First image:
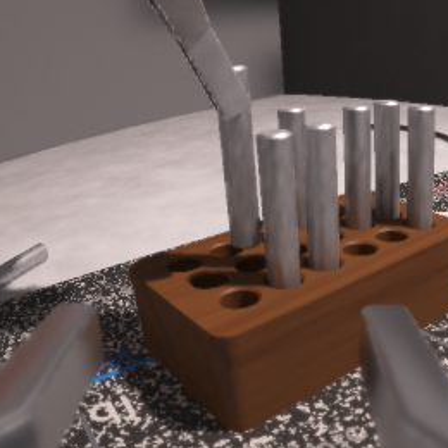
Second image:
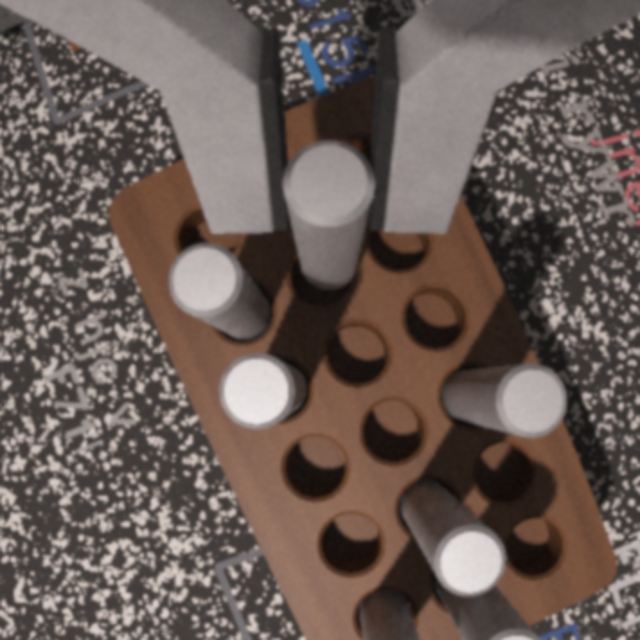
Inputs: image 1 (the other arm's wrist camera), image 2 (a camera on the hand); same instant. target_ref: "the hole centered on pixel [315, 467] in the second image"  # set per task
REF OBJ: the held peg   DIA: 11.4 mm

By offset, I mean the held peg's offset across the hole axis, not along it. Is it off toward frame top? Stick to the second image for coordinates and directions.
Yes

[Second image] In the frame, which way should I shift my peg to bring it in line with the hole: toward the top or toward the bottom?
bottom

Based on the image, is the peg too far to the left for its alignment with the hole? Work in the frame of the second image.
No

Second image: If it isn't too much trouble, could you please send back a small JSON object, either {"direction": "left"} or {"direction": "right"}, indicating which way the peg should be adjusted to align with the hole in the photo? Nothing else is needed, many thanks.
{"direction": "left"}
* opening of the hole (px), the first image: (359, 248)
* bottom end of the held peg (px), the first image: (246, 243)
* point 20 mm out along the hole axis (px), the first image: (359, 198)
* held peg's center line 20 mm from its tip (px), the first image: (241, 192)
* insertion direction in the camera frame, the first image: [0.07, 0.90, 0.44]
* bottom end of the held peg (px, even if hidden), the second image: (328, 263)
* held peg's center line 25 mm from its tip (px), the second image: (328, 240)
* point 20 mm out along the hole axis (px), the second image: (313, 479)
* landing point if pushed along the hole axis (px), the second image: (328, 268)
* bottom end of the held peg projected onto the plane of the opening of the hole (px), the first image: (248, 261)
